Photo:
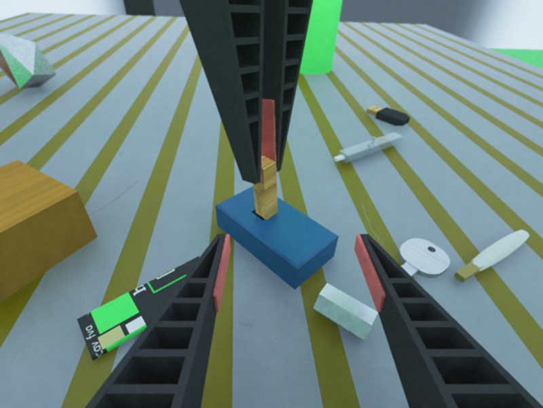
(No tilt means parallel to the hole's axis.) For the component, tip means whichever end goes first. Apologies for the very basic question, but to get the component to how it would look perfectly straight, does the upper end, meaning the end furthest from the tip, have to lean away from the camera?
Yes
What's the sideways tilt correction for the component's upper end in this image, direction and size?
Right, 4°
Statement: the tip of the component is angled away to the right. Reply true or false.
true
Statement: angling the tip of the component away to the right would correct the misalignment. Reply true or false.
false
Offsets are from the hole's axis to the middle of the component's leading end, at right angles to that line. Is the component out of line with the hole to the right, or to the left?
right
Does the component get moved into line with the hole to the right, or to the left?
left
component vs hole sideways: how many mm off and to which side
2 mm, right
